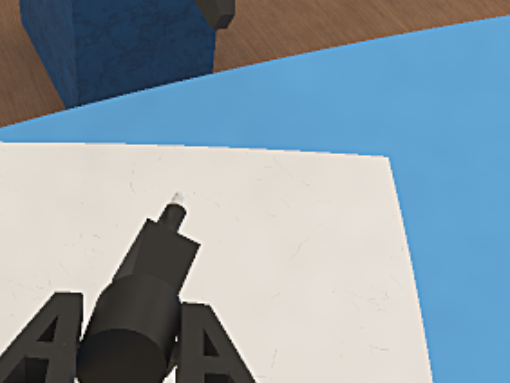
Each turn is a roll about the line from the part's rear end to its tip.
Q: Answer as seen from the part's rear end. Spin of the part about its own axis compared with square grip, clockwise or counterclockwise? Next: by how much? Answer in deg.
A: Clockwise, 20°

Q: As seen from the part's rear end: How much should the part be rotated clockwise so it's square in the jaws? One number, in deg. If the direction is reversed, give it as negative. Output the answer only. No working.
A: -20

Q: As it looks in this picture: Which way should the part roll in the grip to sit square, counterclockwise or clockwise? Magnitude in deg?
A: Counterclockwise, 20°

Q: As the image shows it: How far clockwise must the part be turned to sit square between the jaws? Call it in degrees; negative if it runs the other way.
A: -20
